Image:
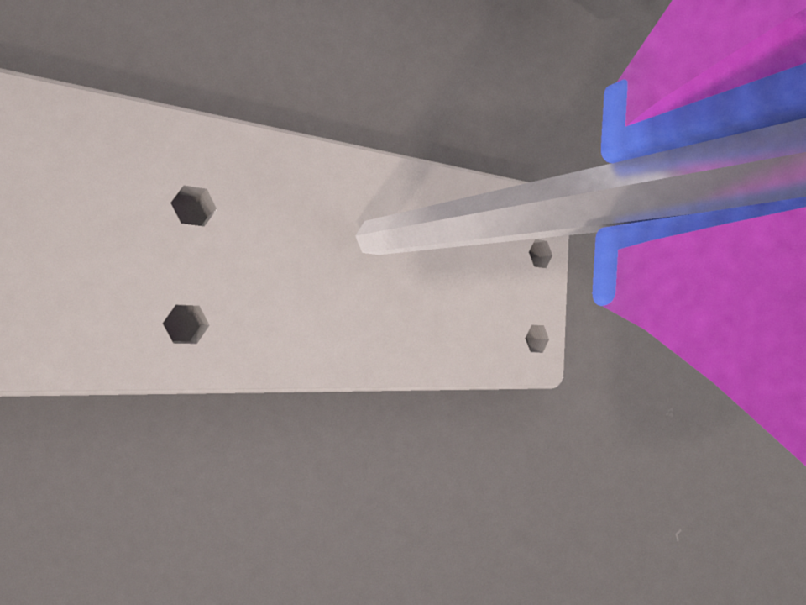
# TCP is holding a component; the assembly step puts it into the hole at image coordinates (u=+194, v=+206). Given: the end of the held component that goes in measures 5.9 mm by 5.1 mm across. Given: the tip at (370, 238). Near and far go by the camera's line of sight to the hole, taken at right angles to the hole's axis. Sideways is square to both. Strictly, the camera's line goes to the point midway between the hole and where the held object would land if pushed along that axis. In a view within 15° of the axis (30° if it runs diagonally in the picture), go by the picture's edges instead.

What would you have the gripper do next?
Shift the component 15 mm up in the image and 22 mm towards the camera. Then slide it straight in.
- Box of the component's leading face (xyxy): [355, 221, 386, 254]
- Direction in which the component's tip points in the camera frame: [-0.48, -0.03, 0.88]
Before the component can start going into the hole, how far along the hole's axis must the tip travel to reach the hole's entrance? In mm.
Hard to tell when looking along the axis: roughly 0 to 8 mm. A side view would help.
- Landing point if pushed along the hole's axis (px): (360, 240)
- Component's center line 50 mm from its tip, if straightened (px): (624, 173)
